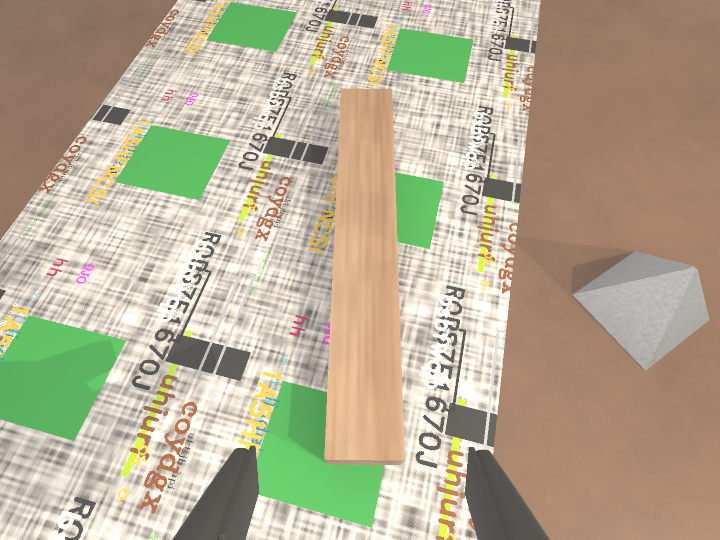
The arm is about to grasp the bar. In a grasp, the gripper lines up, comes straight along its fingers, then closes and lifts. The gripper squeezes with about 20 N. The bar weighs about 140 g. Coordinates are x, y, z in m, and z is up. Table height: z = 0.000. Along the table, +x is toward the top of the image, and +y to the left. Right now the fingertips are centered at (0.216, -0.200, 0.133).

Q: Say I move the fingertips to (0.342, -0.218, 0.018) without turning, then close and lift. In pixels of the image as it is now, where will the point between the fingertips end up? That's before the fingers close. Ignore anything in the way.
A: (391, 245)

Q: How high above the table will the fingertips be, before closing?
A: 0.018 m

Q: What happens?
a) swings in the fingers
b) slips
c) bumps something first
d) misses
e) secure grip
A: c
